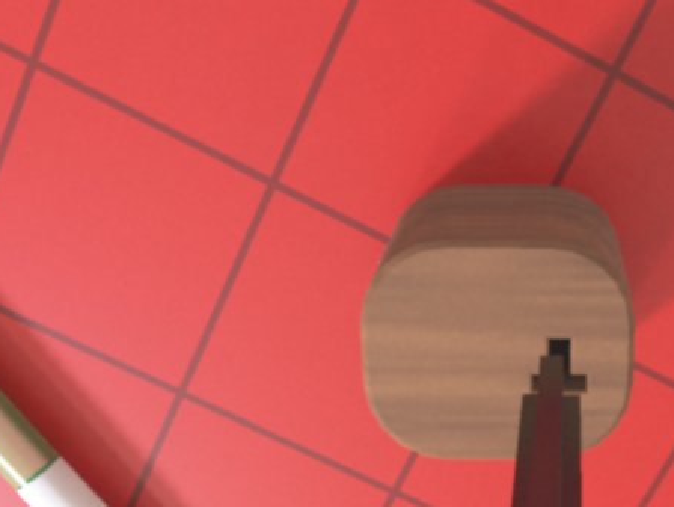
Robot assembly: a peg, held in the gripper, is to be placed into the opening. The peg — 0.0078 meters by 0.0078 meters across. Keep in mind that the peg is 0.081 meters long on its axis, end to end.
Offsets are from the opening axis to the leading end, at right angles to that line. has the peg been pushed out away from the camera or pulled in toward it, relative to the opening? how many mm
pulled in toward the camera, 3.0 mm
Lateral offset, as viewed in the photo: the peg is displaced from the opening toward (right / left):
Left
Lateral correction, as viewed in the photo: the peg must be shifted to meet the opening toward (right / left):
Right
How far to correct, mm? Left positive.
-1.3 mm
